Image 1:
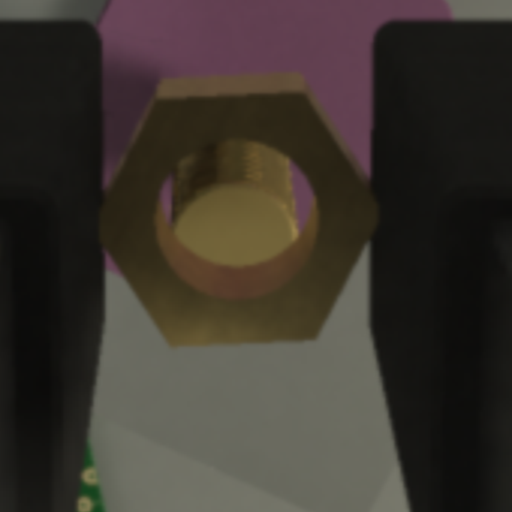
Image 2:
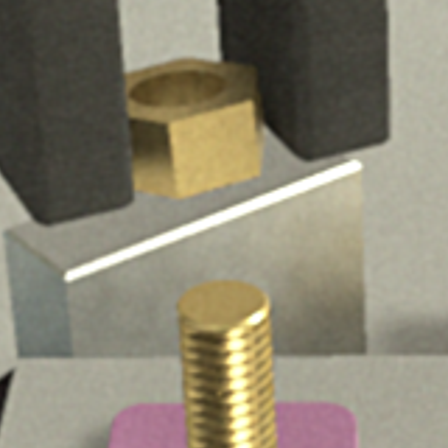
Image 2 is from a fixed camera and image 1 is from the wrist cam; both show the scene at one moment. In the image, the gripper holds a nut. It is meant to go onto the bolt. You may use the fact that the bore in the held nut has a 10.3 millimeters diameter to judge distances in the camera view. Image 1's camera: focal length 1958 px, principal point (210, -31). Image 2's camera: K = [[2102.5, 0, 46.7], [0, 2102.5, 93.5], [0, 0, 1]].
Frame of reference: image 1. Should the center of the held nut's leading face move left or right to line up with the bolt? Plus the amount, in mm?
0.4 mm left

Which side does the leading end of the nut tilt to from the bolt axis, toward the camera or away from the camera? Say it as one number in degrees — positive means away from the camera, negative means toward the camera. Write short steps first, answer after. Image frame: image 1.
Leading end at (236, 191)
10 mm back along its center line: (236, 225)
If it were straight, that would be at (239, 239)
The difference has a component of 13.4 px toward the camera
At about 15.35 px/mm, that's 13.4 / 15.35 = 0.9 mm
Its rear end leans asin(0.9 / 10) = 5° that way, so its leading end points away from the camera
So: +5

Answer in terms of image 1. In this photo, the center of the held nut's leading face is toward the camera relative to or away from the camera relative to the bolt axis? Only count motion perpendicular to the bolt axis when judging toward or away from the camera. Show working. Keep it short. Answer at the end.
Image 1: leading end at (236, 191), bolt at (233, 245)
Image 2: leading end at (186, 163), bolt at (222, 302)
Let g be the gap along the axis, d the offset away from image 1's camera, and s the offset to the right in image 1
s ≈ 0.4 mm
In image 1 it looks -3.6 mm out along the axis: 0.32 g + 0.95 d = -3.6
In image 2 it looks 14.6 mm out along the axis: 0.85 g - 0.48 d + 0.21 s = 14.6
Solving: g = 12.6 mm, d = -8.0 mm
So: Toward

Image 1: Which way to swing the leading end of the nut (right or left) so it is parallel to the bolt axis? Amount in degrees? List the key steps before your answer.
Leading end at (236, 191)
10 mm back along its center line: (236, 225)
If it were straight, that would be at (239, 239)
The difference has a component of 1.9 px left
At about 16.03 px/mm, that's 1.9 / 16.03 = 0.1 mm
Its rear end leans asin(0.1 / 10) = 1° that way, so its leading end points right
So: 1 degree left
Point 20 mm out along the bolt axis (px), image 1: (237, 346)
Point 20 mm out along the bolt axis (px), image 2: (211, 131)
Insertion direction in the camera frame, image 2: [0.09, 0.90, 0.43]
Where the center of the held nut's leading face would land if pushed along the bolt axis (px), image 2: (193, 266)
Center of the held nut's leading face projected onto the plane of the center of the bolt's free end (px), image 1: (234, 141)
